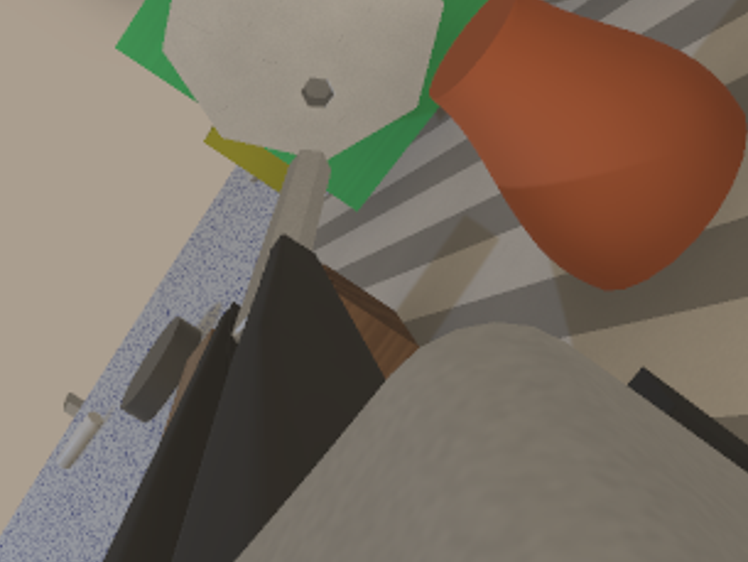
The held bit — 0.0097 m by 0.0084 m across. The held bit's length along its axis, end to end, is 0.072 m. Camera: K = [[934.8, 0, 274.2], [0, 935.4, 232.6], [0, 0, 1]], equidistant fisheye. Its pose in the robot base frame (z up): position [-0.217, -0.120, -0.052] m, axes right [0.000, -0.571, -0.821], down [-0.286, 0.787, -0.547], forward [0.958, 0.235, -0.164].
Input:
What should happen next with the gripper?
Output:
Swing the held bit's tail end 5 degrees right and 6 degrees toward the top of the picture, pivoting on its tip. Then slide it straight in.
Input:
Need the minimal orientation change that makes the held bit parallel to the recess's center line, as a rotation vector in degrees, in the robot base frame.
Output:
[0, -1, 7]
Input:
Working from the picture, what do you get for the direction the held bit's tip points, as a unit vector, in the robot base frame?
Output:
[0.97, -0.24, -0.01]
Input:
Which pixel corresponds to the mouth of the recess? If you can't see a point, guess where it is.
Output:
(317, 93)
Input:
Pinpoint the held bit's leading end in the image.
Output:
(310, 166)
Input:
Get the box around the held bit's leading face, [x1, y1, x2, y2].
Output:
[293, 150, 327, 180]
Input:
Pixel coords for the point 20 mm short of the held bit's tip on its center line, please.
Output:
(300, 203)
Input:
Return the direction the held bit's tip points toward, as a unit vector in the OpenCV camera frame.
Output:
[0.15, -0.46, 0.87]
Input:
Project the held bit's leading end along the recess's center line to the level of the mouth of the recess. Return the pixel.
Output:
(317, 93)
